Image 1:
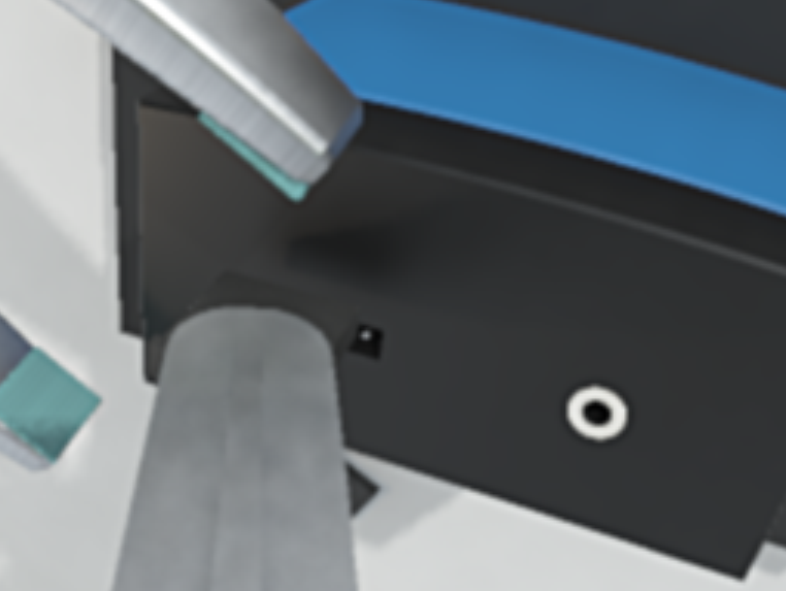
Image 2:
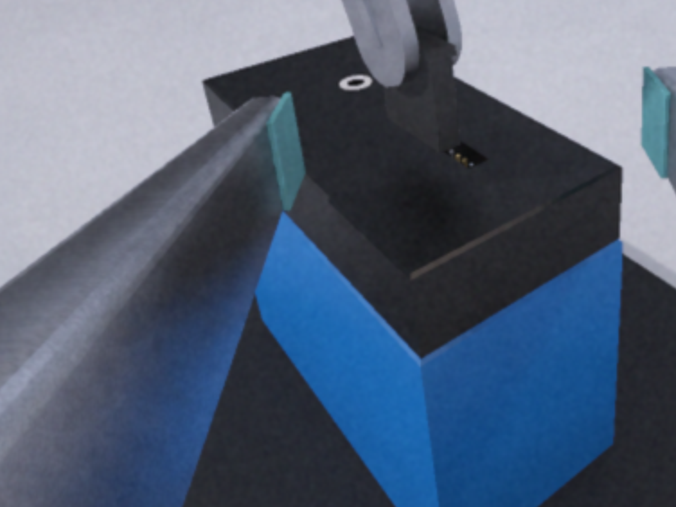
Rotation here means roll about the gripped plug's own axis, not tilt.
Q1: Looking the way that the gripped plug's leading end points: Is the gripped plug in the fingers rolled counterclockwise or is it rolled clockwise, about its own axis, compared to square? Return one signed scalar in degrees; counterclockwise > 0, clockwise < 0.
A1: 0
